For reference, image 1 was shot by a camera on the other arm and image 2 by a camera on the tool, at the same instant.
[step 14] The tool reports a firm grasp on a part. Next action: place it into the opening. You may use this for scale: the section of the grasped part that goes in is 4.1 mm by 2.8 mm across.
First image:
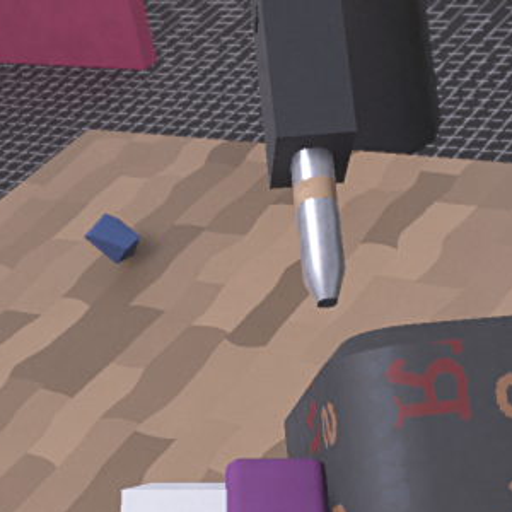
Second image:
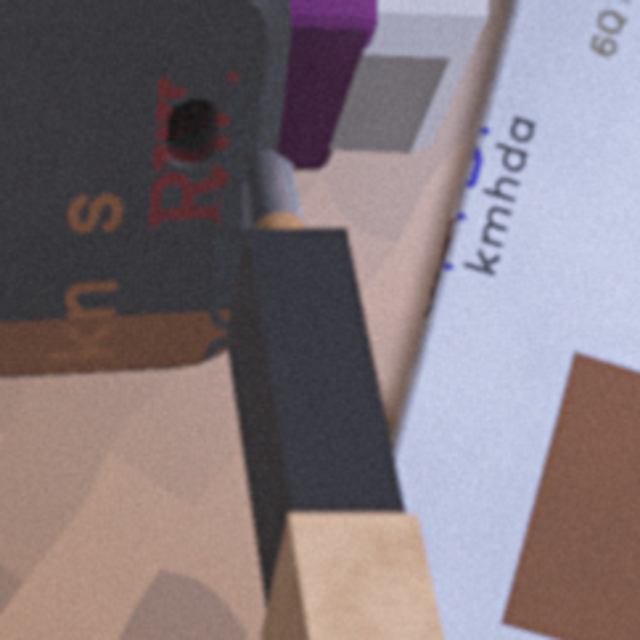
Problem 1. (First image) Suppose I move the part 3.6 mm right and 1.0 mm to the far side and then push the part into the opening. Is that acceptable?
No. Swing the part's tail end 5 degrees to the near side, pivoting on its tip. Roll it 3 degrees counterclockwise, as seen from its tail end. Then make that move, and slide it straight in.
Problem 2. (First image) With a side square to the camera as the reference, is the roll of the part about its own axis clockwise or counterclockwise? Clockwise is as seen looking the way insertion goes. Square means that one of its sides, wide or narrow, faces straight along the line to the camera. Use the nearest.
Counterclockwise
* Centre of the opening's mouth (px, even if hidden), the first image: [386, 357]
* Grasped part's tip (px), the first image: [327, 303]
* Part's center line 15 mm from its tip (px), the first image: [305, 106]
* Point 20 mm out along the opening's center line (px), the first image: [353, 83]
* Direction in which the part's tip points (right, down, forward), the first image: [0.09, 0.97, -0.21]
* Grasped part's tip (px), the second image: [263, 163]
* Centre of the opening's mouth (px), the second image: [191, 133]
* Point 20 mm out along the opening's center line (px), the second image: [235, 335]
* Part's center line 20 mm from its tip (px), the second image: [305, 402]
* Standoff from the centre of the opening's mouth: 4.1 mm
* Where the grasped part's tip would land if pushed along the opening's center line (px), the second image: [253, 125]
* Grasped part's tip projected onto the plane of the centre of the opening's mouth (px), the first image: [334, 360]
